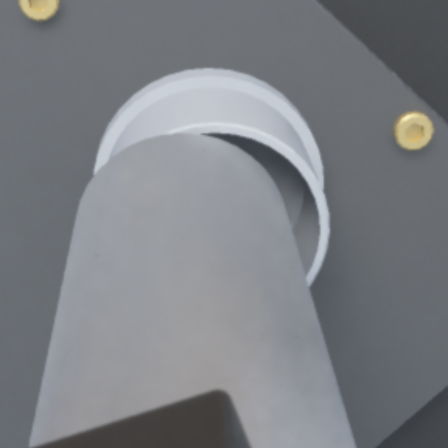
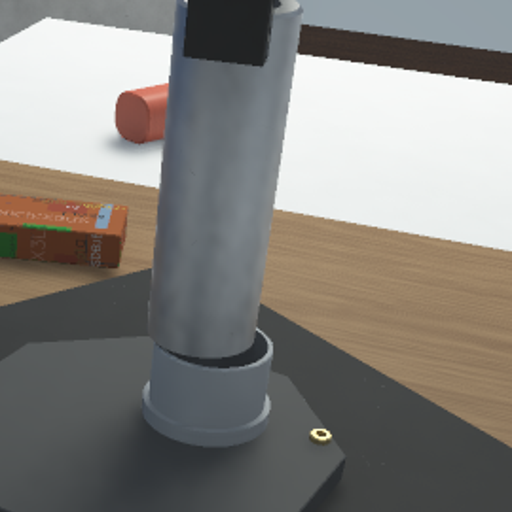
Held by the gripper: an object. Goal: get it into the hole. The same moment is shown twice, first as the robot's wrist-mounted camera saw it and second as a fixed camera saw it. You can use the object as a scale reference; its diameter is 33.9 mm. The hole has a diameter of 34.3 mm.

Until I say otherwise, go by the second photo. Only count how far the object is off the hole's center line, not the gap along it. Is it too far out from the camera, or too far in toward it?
Too far out from the camera, 2.8 mm.

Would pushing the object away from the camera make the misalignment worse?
Yes

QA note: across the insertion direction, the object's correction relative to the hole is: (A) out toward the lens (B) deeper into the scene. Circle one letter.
A

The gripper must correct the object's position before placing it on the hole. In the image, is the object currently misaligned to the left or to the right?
To the left

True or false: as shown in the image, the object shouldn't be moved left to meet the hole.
True
